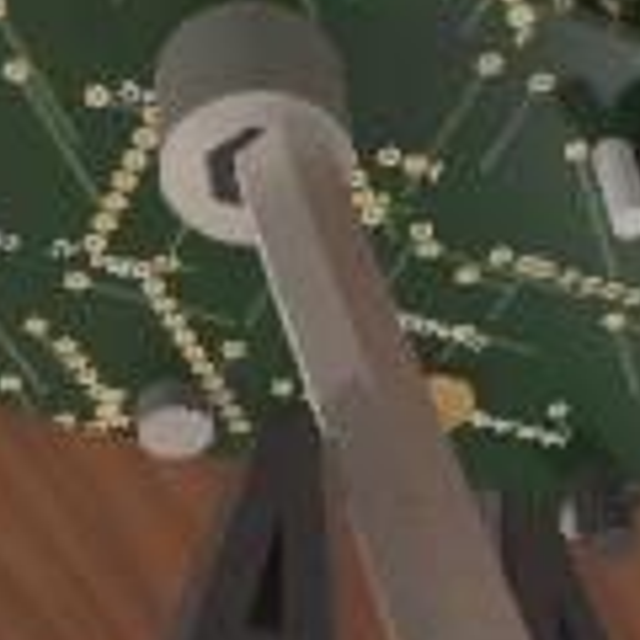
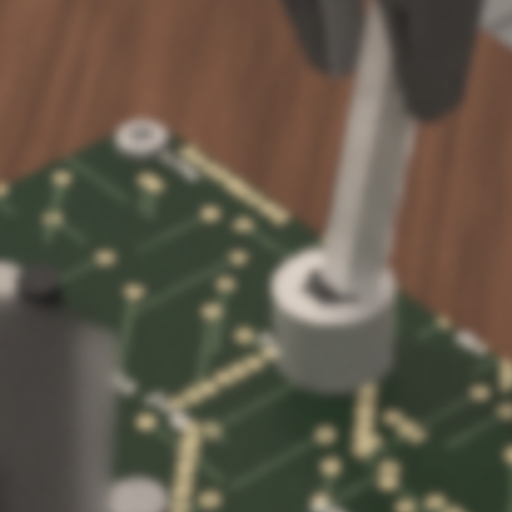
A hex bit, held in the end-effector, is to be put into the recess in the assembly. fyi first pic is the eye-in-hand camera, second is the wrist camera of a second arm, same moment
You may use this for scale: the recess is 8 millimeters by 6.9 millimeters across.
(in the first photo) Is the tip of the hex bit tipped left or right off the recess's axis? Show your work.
Tip at (282,163)
30 mm back along its center line: (400,482)
If it were straight, that would be at (321,505)
The difference has a component of 79.9 px right
At about 17.32 px/mm, that's 79.9 / 17.32 = 4.6 mm
Its back end leans asin(4.6 / 30) = 9° that way, so its tip points left
Final answer: Left

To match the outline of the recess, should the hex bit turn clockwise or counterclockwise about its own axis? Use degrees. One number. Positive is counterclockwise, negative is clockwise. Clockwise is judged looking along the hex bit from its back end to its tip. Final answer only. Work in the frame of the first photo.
-2

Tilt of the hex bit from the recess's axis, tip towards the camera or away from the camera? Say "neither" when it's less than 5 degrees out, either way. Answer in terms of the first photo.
neither

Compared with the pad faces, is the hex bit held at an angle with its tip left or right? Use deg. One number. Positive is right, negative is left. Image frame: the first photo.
-12

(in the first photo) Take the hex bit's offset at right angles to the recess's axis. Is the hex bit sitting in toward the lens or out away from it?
in

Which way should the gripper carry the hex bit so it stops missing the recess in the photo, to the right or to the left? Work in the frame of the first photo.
It should carry it to the left.

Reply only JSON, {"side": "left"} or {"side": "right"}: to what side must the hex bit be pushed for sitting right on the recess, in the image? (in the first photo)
{"side": "left"}
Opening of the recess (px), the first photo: (257,171)
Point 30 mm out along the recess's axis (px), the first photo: (292,511)
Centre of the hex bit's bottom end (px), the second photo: (351,279)
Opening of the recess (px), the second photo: (333,285)
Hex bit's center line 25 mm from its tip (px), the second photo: (387,98)
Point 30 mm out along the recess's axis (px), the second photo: (331,59)
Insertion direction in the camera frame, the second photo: [0.00, 0.74, 0.68]
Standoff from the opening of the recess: 0.6 mm
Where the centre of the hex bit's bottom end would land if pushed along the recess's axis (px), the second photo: (351,283)
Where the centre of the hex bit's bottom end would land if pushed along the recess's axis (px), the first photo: (281,157)
